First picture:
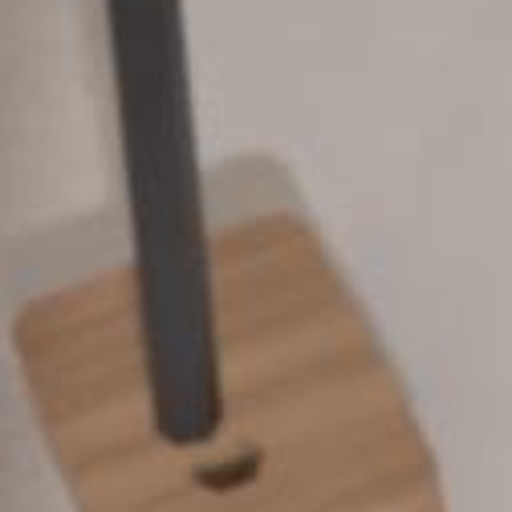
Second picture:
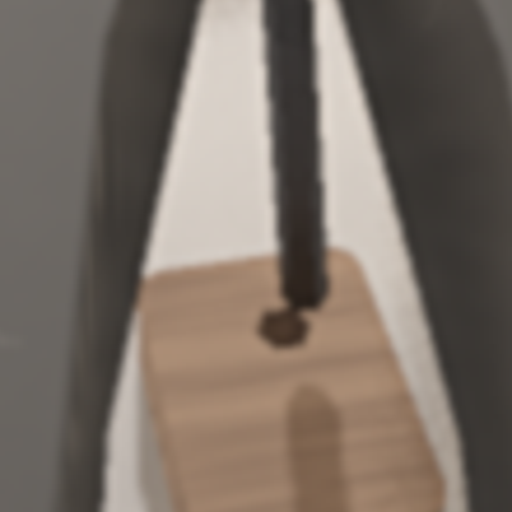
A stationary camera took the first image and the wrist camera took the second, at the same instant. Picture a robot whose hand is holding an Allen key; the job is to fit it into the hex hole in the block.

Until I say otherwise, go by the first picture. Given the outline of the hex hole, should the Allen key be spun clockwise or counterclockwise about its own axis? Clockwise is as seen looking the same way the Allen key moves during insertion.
Counterclockwise
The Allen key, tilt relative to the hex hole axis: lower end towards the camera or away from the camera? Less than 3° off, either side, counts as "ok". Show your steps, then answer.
Lower end at (189, 427)
30 mm back along its center line: (150, 63)
If it were straight, that would be at (108, 80)
The difference has a component of 7.5 px away from the camera
At about 10.92 px/mm, that's 7.5 / 10.92 = 0.7 mm
Its tail end leans asin(0.7 / 30) = 1° that way, so its lower end points towards the camera
So: ok
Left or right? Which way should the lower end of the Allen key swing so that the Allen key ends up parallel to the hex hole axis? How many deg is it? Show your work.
Lower end at (189, 427)
30 mm back along its center line: (150, 63)
If it were straight, that would be at (108, 80)
The difference has a component of 44.7 px right
At about 17.12 px/mm, that's 44.7 / 17.12 = 2.6 mm
Its tail end leans asin(2.6 / 30) = 5° that way, so its lower end points left
So: 5° right
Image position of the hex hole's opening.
(226, 463)
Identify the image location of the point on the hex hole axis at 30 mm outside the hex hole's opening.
(148, 122)
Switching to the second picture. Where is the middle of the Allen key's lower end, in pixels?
(305, 297)
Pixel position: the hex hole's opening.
(283, 328)
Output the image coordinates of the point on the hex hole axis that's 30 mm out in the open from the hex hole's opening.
(297, 56)
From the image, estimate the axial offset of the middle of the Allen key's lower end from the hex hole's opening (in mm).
3.8
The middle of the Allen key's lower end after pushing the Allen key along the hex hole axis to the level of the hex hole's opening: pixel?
(303, 329)
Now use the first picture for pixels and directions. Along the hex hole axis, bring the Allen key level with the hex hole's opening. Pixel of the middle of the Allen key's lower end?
(199, 468)
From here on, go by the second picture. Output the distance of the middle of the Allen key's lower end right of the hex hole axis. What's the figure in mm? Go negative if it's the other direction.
1.8
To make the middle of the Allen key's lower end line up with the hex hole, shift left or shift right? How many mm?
1.8 mm left
